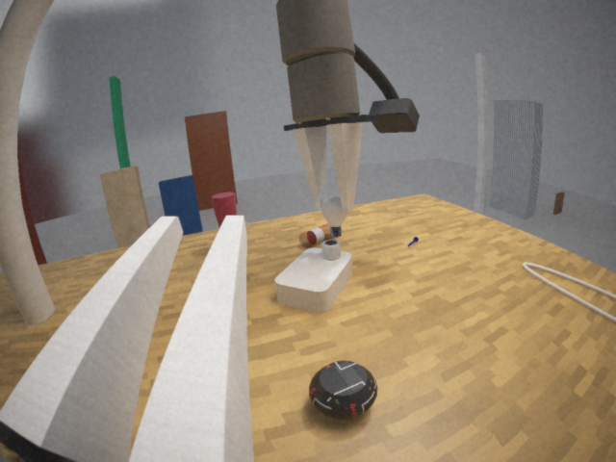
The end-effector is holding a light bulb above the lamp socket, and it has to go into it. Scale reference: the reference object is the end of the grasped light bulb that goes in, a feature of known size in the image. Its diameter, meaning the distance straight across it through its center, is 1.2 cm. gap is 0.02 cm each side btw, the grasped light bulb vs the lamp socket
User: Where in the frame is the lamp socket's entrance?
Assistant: (331, 242)
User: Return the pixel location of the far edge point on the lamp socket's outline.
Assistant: (330, 240)
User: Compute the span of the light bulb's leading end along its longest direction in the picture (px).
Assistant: 11 px
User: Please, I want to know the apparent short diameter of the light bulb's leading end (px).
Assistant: 4 px
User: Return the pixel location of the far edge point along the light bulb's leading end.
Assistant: (335, 233)
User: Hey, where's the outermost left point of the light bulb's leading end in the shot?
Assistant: (330, 235)
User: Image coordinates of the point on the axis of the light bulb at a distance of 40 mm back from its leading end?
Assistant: (334, 198)
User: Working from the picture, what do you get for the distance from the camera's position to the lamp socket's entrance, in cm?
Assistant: 29.3 cm
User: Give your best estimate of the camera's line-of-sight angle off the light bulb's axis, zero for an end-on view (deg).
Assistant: 68°
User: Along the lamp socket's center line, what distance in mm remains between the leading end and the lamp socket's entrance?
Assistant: 4.2 mm
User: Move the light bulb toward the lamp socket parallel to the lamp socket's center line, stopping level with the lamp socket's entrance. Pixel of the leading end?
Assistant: (336, 239)
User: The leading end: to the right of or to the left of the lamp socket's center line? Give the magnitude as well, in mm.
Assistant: Right, 5.4 mm
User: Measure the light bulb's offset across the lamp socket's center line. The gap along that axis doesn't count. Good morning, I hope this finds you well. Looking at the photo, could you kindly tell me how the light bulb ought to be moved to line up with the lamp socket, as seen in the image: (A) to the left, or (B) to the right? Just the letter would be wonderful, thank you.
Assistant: A
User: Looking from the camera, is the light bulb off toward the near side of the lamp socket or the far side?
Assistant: Far side
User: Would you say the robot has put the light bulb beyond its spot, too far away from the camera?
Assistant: Yes
